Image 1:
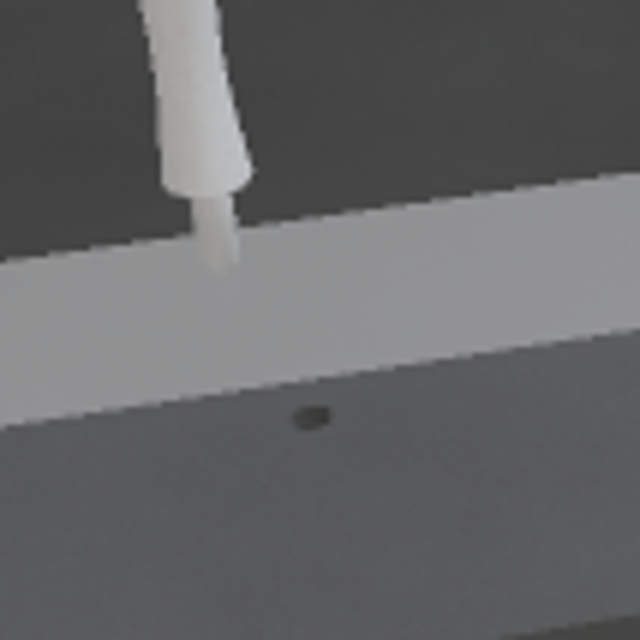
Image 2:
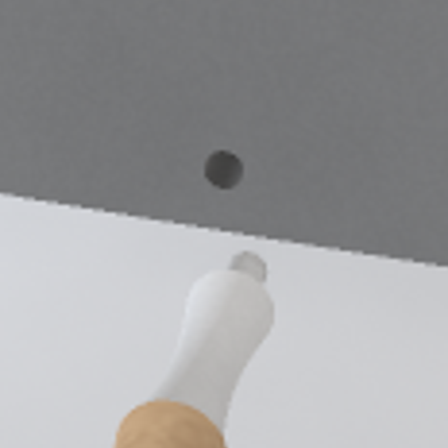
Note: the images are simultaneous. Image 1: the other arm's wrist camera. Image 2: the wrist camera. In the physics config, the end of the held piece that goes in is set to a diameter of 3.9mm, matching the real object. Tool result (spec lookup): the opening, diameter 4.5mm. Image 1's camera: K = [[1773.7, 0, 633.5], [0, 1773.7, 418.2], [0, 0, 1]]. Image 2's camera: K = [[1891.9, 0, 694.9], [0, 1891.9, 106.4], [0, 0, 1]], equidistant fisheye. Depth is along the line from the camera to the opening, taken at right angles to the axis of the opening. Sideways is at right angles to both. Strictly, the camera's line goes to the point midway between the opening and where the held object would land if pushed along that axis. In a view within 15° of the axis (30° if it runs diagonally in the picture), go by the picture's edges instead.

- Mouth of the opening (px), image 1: x=311, y=417
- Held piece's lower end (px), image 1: x=221, y=263
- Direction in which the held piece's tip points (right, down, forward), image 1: [0.01, 0.82, 0.57]
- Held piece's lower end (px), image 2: x=249, y=266
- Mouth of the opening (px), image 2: x=223, y=170
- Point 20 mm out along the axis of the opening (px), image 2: x=191, y=252
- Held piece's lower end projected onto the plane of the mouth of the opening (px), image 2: x=274, y=188
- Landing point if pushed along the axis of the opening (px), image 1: x=254, y=419

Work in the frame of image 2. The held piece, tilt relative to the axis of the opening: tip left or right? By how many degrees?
2.6 deg right
